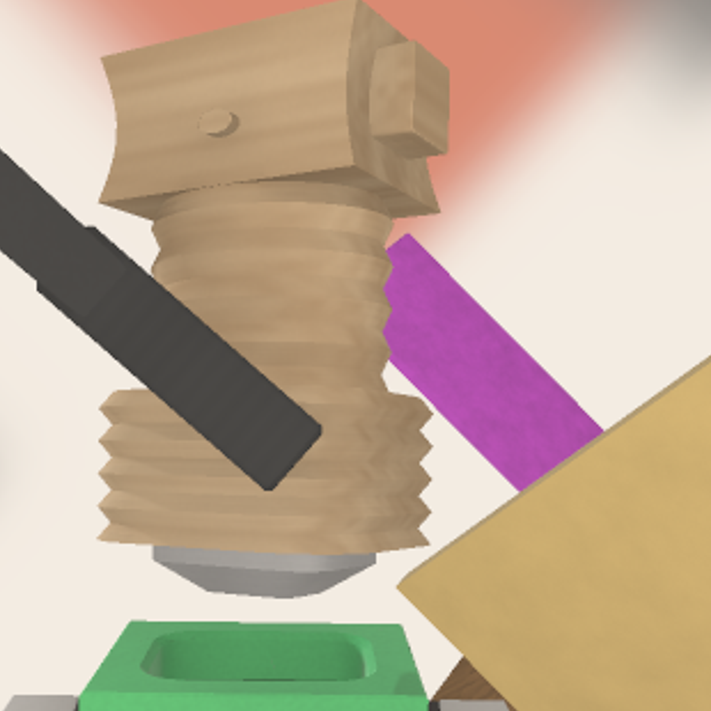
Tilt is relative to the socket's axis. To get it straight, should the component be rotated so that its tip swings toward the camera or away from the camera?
Away from the camera
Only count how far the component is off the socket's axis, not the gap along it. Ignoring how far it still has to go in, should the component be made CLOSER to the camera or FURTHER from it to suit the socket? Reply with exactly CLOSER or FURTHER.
CLOSER
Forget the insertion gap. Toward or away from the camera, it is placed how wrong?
Too far away from the camera
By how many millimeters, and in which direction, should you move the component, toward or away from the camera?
2 mm toward the camera
